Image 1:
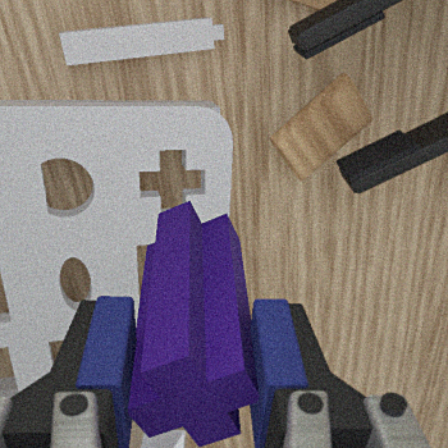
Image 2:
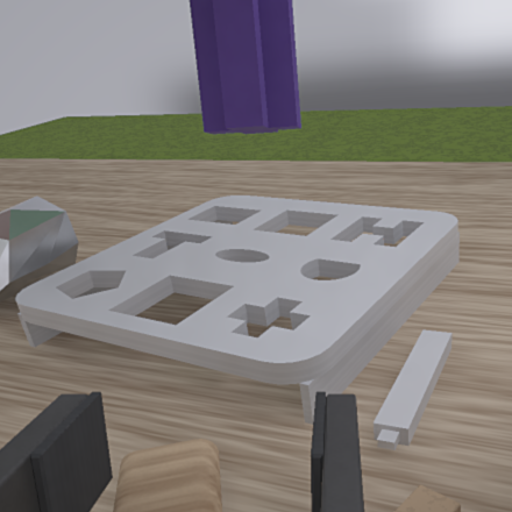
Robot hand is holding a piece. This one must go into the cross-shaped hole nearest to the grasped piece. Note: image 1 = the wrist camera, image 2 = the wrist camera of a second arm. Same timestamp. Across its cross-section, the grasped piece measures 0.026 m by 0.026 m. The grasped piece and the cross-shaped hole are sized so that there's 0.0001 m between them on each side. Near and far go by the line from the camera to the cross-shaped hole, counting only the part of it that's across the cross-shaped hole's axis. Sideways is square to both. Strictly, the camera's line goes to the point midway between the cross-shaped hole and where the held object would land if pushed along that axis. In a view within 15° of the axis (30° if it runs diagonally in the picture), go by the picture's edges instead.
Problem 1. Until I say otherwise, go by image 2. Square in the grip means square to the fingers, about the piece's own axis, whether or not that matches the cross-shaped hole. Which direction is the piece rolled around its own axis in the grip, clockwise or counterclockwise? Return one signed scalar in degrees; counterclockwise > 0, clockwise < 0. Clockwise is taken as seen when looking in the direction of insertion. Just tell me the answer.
+26.6
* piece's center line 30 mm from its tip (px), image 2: (243, 12)
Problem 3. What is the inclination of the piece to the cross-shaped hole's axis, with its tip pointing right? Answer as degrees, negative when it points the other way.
-3.5
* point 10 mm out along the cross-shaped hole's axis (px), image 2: (263, 288)
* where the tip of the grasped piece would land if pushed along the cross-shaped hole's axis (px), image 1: (159, 180)
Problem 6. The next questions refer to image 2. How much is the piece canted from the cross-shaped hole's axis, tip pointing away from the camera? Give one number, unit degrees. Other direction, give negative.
-14.0
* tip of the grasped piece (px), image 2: (253, 130)
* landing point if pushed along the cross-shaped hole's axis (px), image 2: (280, 309)
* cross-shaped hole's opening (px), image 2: (268, 316)
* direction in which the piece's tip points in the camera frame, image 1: [-0.08, -0.62, 0.78]
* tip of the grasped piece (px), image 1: (193, 242)
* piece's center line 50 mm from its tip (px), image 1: (194, 359)
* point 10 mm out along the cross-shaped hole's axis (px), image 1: (178, 192)
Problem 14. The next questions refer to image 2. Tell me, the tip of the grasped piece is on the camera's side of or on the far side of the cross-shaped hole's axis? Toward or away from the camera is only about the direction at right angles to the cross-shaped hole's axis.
far side
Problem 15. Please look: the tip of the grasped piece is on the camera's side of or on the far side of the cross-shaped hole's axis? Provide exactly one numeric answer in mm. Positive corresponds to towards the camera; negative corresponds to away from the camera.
-3.4
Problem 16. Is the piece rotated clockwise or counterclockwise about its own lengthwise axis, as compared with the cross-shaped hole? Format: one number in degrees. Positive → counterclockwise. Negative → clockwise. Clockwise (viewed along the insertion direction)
+26.6
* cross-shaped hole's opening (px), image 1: (173, 183)
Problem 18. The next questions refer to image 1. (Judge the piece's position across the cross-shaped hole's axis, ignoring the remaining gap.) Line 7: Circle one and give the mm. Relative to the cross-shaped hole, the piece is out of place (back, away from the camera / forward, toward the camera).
Forward, toward the camera, 3.6 mm
